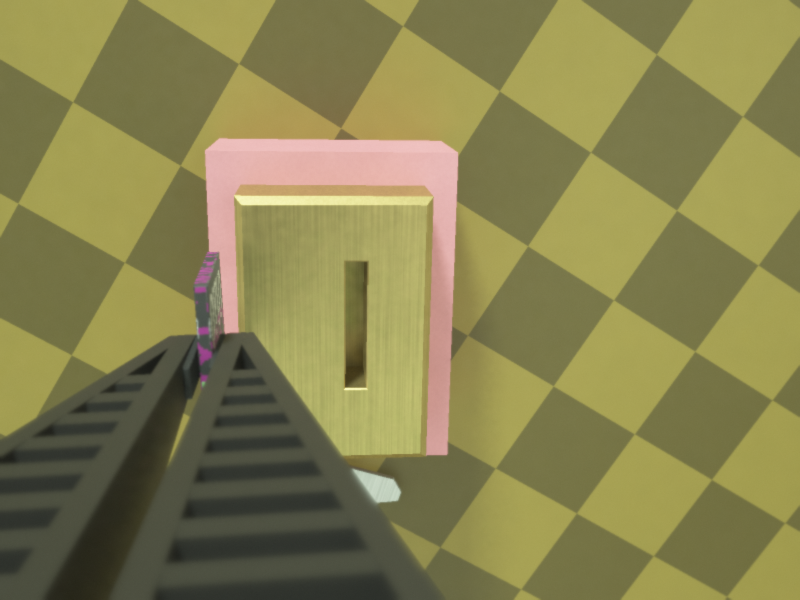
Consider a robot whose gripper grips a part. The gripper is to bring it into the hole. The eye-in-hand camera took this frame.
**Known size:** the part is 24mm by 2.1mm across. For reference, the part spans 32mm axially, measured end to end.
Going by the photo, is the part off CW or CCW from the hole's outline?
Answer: It's off 2° CCW.

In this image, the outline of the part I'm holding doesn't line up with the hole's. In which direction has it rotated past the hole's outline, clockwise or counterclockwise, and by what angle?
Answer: Counterclockwise, 2°.

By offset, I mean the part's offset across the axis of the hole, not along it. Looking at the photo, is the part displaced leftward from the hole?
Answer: Yes

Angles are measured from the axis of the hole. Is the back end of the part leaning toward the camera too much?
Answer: Yes

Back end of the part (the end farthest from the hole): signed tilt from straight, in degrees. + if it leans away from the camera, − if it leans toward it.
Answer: -4°

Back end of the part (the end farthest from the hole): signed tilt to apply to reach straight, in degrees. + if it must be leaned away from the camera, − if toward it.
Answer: 4°

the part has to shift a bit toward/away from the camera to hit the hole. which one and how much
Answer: away, 1.4 mm

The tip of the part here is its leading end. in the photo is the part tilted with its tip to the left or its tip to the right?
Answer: left

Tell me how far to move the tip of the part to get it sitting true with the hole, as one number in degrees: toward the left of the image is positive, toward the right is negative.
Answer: -3°
